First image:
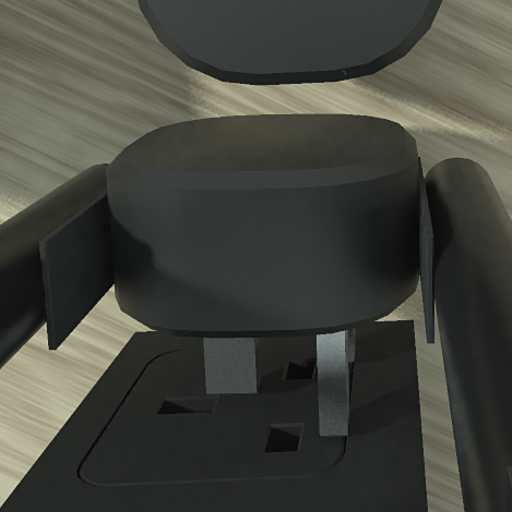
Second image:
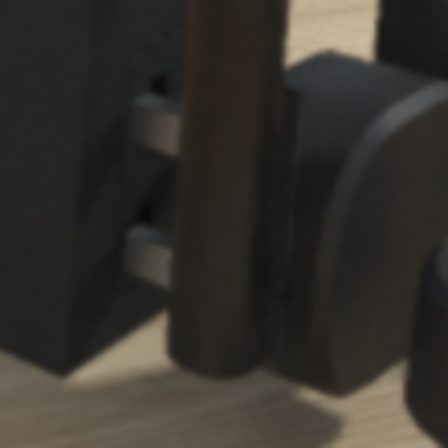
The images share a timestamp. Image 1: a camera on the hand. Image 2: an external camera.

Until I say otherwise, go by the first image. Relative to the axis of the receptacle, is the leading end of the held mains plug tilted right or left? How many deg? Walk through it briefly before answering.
Leading end at [280, 388]
30 mm back along its center line: [273, 209]
If it were straight, that would be at [269, 207]
The difference has a component of 3.8 px right
At about 6.49 px/mm, that's 3.8 / 6.49 = 0.6 mm
Its tail end leans asin(0.6 / 30) = 1° that way, so its leading end points left
=> 1° left
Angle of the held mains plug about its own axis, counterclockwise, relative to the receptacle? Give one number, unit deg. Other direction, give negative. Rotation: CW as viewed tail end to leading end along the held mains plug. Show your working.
Across its leading end, its midline runs from [209, 390] to [352, 387]
Matched to the receptacle, that would run from [209, 390] to [352, 387]
So it's rolled about 0°
=> 0
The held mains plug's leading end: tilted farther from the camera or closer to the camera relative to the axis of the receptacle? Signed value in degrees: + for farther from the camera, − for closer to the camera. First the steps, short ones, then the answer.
Leading end at [280, 388]
30 mm back along its center line: [273, 209]
If it were straight, that would be at [269, 207]
The difference has a component of 2.0 px closer to the camera
At about 1.6 px/mm, that's 2.0 / 1.6 = 1.2 mm
Its tail end leans asin(1.2 / 30) = 2° that way, so its leading end points farther from the camera
=> +2
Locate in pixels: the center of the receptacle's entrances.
[233, 402]
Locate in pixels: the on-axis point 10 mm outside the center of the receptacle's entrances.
[229, 343]
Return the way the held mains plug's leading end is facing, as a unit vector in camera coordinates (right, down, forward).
[0.02, 0.99, 0.15]
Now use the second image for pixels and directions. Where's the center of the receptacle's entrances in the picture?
[185, 142]
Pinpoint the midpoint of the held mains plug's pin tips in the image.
[168, 163]
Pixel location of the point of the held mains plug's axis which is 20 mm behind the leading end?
[278, 200]
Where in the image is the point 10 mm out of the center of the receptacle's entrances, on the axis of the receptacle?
[239, 161]
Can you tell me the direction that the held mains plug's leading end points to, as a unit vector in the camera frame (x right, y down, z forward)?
[-0.77, -0.24, 0.60]
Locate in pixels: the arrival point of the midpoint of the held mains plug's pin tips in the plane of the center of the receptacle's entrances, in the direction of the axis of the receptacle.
[158, 159]
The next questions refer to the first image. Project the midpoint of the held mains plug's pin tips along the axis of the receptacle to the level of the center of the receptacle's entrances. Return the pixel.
[281, 399]
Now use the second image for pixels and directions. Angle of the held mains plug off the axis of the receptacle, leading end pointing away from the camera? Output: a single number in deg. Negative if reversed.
+2
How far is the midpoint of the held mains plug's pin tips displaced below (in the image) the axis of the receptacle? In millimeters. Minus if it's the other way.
+4.0
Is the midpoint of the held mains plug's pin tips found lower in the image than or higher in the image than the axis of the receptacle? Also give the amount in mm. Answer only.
4.0 mm lower
